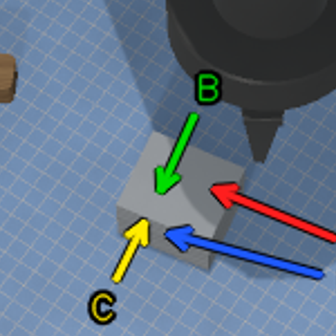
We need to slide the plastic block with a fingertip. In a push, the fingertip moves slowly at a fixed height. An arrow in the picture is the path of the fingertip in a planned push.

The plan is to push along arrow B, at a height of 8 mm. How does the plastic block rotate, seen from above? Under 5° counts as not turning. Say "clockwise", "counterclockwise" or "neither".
counterclockwise
